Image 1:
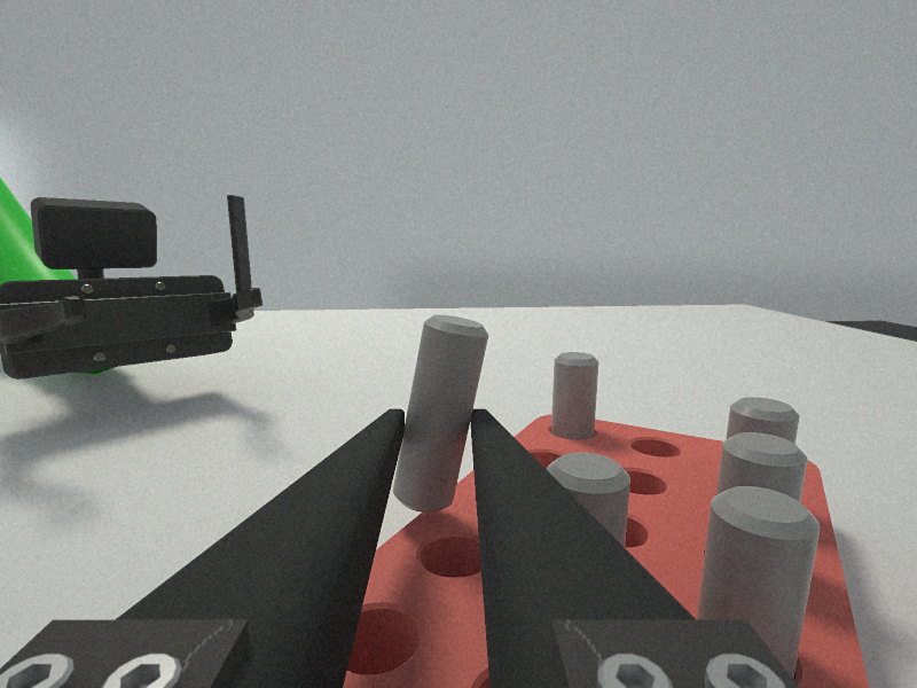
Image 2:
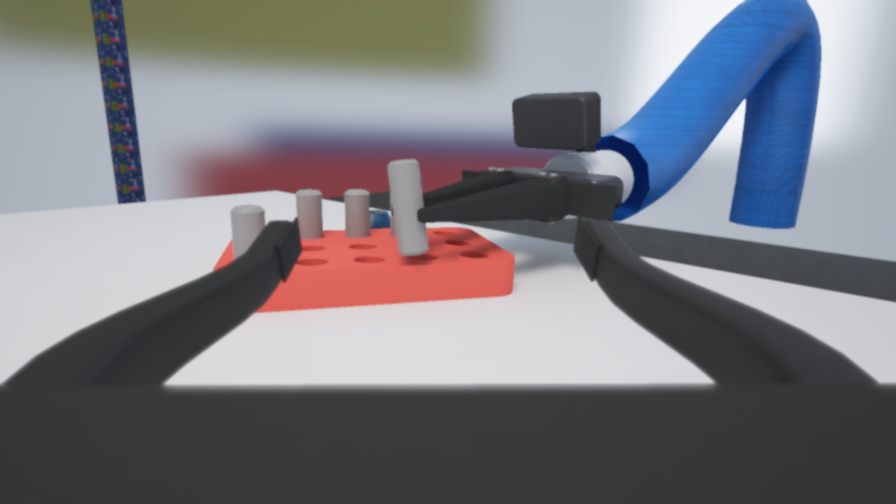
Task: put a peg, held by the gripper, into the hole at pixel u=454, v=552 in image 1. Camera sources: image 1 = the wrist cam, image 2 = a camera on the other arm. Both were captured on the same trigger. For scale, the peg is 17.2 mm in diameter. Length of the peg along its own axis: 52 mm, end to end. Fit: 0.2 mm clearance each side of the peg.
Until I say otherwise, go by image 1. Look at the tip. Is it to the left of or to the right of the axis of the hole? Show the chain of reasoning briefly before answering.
Tip at [421, 500], hole at [454, 552]
Gap along the axis ≈ 5.9 mm
Pushed straight in, it lands at [422, 519]
Its miss has a component of 32.2 px to the left
Scale that way ≈ 3.75 px/mm
Offset = 32.2 / 3.75 = 8.6 mm
Answer: Left
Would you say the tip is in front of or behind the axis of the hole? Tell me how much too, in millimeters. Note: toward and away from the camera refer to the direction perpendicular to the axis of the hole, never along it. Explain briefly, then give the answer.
Image 1: tip at [421, 500], hole at [454, 552]
Image 2: tip at [414, 254], hole at [423, 256]
Let g be the gap along the axis, d the offset away from image 1's camera, and s the offset to the right in image 1
s ≈ -8.6 mm
In image 1 it looks 13.8 mm out along the axis: 0.83 g + 0.55 d + 0.02 s = 13.8
In image 2 it looks 1.2 mm out along the axis: 0.97 g - 0.18 d + 0.18 s = 1.2
Solving: g = 5.9 mm, d = 16.5 mm
Answer: 16.5 mm behind
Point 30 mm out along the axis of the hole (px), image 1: [454, 441]
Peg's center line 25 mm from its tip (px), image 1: [438, 416]
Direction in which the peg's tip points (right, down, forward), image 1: [-0.19, 0.96, 0.22]
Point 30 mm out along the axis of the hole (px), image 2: [424, 206]
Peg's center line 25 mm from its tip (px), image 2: [408, 209]
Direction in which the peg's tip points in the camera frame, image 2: [0.12, 0.99, 0.12]
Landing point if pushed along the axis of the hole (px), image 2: [413, 264]
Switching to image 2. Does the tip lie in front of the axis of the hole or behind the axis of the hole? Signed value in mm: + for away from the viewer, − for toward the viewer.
-17.6
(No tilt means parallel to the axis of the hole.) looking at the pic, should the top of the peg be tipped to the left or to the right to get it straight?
right
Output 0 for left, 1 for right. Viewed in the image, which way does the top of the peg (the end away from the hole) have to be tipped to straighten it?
1
